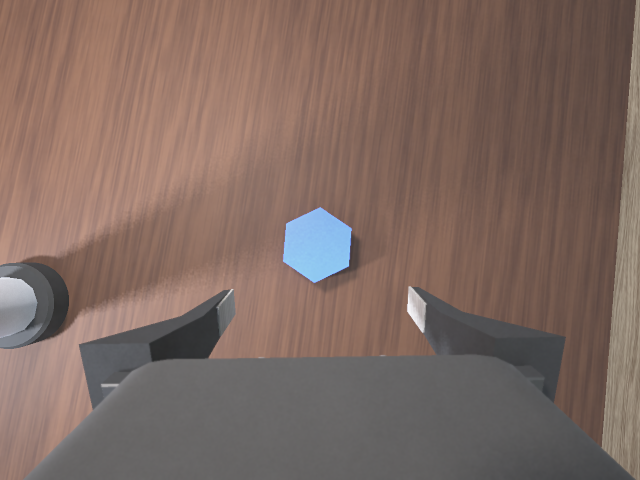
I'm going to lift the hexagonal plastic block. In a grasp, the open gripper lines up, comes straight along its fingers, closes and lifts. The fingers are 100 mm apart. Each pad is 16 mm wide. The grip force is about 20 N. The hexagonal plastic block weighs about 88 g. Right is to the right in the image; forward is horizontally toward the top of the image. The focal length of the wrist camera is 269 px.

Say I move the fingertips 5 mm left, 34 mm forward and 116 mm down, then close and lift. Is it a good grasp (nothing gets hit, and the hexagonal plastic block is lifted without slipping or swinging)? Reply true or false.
false

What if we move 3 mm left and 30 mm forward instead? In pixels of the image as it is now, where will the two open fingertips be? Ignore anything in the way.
[230, 249] and [401, 247]

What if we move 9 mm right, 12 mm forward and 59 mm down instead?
[269, 274] and [394, 272]

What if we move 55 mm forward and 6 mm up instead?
[233, 205] and [409, 202]

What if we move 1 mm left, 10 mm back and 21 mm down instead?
[243, 311] and [396, 308]
